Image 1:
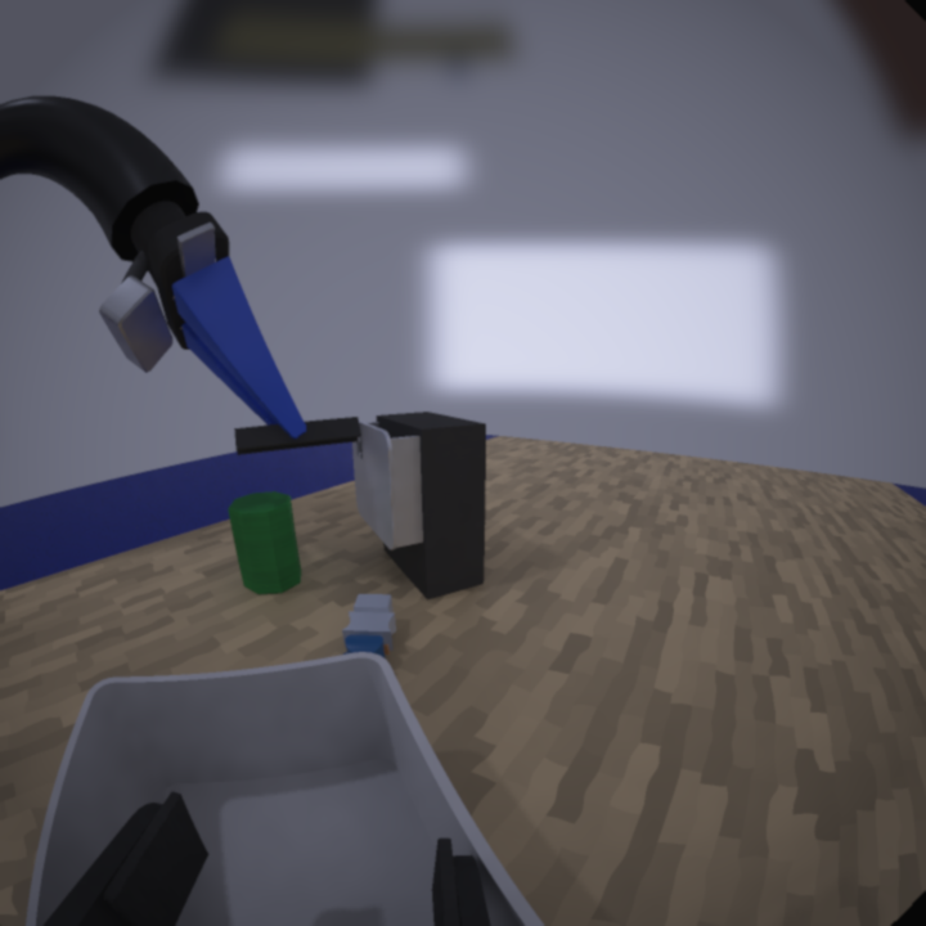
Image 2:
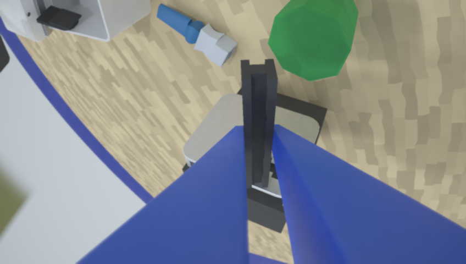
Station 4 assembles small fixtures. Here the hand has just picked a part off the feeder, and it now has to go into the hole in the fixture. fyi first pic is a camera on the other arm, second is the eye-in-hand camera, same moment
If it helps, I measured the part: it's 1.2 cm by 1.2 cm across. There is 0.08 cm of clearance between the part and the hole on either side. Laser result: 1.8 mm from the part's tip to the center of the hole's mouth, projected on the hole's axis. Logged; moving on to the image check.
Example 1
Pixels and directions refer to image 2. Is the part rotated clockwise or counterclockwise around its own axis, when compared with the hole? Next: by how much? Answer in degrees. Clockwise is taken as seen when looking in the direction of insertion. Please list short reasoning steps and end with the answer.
Across its tip, its midline runs from [245, 178] to [267, 178]
Matched to the hole, that would run from [246, 174] to [266, 182]
So it's rolled about 27° counterclockwise
Answer: 27° counterclockwise

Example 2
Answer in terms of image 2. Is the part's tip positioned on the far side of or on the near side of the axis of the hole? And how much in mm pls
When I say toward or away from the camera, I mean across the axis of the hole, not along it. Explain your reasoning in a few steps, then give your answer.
Image 2: tip at [256, 178], hole at [272, 166]
Image 1: tip at [357, 429], hole at [359, 447]
Let g be the gap along the axis, d the offset away from image 2's camera, and s the offset to the right in image 2
s ≈ -8.3 mm
In image 2 it looks -7.8 mm out along the axis: 0.54 g + 0.84 d + 0.04 s = -7.8
In image 1 it looks 0.0 mm out along the axis: 0.97 g - 0.03 d + 0.24 s = 0.0
Solving: g = 1.7 mm, d = -10.0 mm
Answer: 10.0 mm to the near side

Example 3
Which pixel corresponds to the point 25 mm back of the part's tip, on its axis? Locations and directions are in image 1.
[317, 433]

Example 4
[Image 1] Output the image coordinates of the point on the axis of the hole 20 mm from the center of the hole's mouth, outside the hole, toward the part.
[328, 450]

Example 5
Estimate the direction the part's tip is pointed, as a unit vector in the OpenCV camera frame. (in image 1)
[0.88, -0.11, 0.45]

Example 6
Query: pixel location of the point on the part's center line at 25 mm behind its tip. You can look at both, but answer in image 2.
[257, 152]

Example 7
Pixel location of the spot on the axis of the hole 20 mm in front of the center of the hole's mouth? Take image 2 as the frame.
[274, 146]

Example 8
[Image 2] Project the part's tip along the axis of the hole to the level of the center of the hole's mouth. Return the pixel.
[256, 180]

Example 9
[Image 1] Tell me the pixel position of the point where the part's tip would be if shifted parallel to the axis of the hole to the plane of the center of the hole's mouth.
[360, 429]

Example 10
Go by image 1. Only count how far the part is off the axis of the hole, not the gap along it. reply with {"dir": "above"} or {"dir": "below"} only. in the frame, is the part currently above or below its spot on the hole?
{"dir": "above"}

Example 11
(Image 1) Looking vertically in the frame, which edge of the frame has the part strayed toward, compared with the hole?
The top edge
